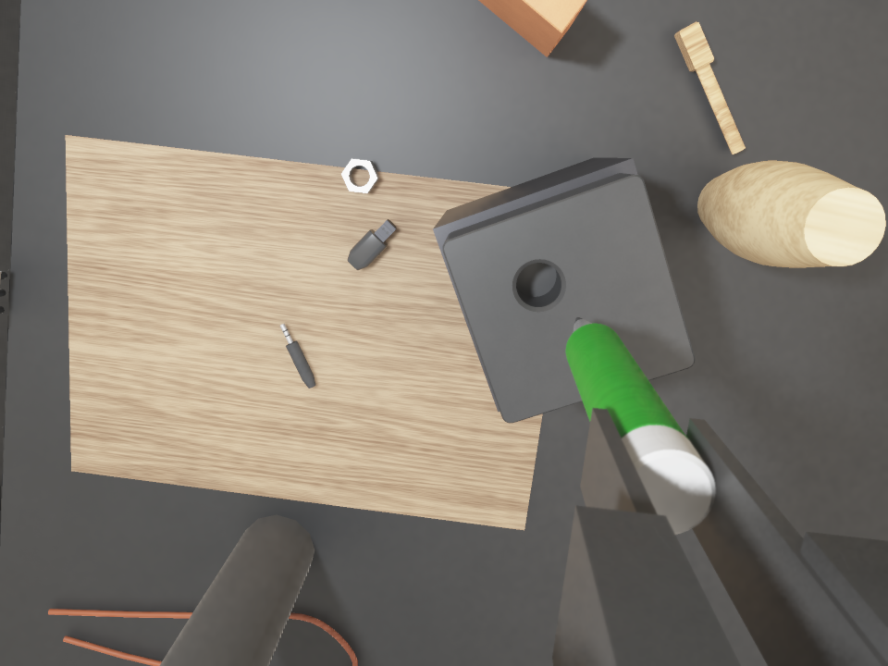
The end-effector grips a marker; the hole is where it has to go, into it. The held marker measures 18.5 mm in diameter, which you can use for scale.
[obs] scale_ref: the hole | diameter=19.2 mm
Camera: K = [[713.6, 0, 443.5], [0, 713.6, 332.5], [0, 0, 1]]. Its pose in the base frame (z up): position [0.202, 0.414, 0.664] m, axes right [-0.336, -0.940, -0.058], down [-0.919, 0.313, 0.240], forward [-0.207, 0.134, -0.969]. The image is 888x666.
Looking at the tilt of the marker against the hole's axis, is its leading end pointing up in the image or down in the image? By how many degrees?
up, 1.0 degrees
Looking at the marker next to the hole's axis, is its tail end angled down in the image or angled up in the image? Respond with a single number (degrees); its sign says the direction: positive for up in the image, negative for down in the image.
-1.0
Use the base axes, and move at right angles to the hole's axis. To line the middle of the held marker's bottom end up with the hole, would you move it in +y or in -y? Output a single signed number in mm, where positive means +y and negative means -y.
10
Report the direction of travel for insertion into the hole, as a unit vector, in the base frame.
[0.00, 0.00, -1.00]
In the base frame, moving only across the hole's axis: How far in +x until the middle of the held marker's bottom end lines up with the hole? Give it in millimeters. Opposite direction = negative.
13
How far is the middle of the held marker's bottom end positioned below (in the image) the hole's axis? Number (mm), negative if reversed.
9
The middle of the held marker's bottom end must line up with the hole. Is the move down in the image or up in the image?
up
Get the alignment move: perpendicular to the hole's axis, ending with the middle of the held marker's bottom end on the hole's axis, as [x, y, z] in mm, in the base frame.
[12.7, 9.9, 0.0]
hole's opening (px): [539, 285]
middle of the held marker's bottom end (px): [578, 319]
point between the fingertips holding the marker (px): [641, 453]
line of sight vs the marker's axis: 15.5 degrees
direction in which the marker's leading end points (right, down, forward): [0.06, -0.26, 0.96]
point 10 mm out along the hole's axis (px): [540, 290]
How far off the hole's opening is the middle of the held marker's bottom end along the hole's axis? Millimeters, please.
Unclear from nearly end-on: about 2 to 33 mm. A side view would help.
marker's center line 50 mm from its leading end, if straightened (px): [597, 353]
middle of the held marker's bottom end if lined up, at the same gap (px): [543, 297]
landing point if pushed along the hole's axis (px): [570, 306]
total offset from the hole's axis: 16 mm
